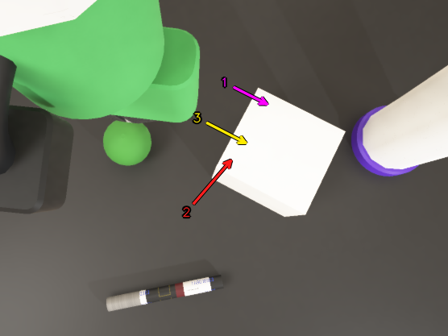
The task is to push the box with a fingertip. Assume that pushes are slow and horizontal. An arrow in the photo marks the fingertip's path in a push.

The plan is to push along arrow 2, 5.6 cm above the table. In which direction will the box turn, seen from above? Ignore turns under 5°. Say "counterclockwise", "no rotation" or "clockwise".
clockwise
